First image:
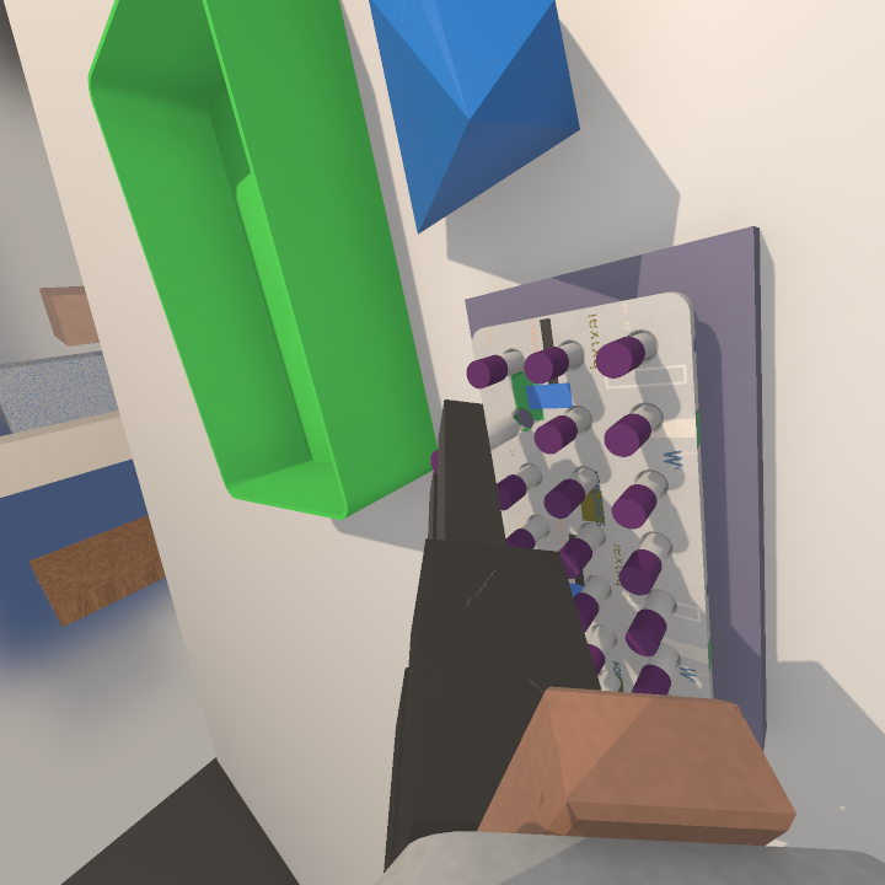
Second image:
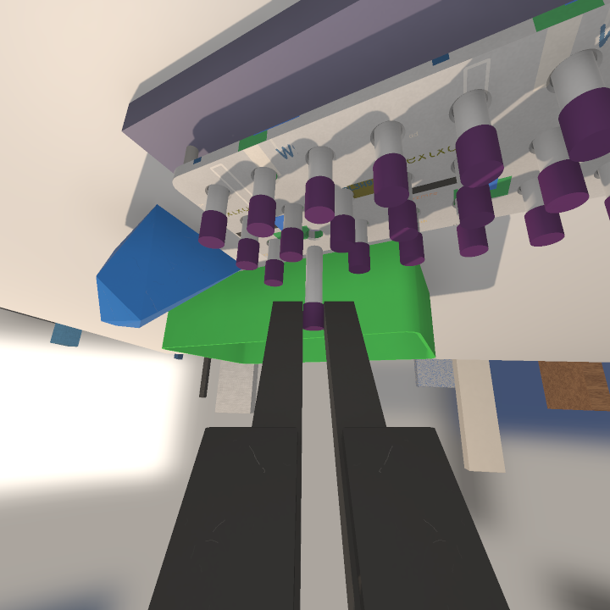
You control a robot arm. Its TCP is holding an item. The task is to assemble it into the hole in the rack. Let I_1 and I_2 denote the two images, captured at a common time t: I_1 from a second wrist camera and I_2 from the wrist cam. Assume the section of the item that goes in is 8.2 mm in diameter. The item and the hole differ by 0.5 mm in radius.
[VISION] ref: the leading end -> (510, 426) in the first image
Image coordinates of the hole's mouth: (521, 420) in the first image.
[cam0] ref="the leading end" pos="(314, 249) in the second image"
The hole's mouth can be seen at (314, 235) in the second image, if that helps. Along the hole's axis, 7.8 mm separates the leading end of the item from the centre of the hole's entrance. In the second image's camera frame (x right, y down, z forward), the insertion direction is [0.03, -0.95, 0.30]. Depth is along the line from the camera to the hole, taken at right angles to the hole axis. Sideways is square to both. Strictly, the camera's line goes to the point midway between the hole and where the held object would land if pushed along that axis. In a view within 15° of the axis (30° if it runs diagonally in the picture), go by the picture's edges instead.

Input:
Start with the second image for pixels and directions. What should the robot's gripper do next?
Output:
It's lined up and straight, so guide it straight in.
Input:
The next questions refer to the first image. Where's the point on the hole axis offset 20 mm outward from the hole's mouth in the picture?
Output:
(493, 436)
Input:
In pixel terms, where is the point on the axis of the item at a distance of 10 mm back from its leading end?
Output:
(496, 434)
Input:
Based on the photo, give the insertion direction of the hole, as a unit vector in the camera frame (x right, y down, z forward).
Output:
[0.63, -0.31, 0.71]
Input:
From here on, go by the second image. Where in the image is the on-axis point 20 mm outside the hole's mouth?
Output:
(313, 271)
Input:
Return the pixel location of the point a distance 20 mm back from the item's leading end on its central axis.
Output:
(313, 286)
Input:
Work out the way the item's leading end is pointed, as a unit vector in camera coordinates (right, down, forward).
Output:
[0.03, -0.95, 0.30]
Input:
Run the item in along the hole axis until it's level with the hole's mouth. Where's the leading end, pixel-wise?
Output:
(314, 235)
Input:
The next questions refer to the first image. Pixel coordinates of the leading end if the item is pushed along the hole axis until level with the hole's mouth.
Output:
(521, 421)
